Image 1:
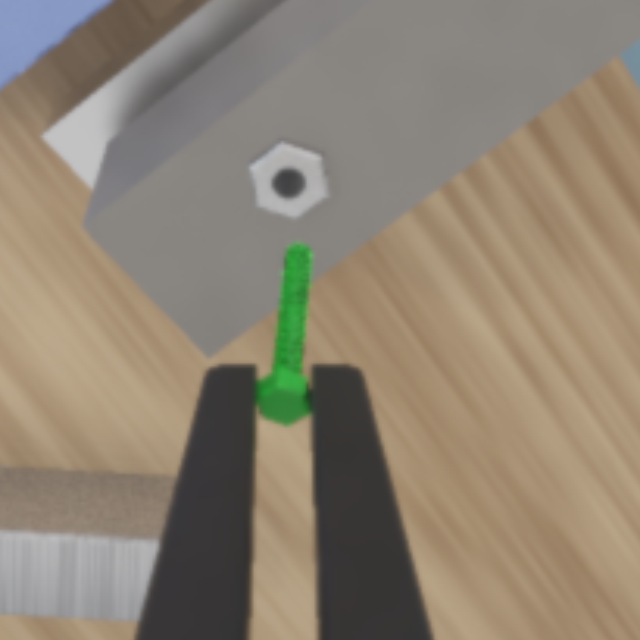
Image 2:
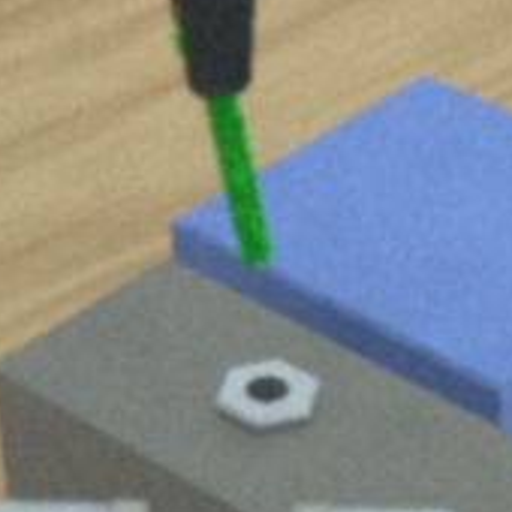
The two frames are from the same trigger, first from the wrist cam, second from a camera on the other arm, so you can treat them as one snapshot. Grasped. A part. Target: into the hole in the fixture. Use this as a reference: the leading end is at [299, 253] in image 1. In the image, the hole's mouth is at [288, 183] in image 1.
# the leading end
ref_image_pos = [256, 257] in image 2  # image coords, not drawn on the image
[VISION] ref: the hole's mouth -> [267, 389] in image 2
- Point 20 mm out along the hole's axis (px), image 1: [289, 274]
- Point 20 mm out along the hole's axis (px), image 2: [261, 197]
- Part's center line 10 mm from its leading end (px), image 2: [233, 153]
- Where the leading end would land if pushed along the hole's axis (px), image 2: [261, 397]
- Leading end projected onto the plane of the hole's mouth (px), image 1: [297, 188]
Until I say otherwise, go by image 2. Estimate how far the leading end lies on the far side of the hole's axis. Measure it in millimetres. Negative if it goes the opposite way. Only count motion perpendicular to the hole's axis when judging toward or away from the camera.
-1.1
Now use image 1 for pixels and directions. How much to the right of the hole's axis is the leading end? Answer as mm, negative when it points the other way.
1.0
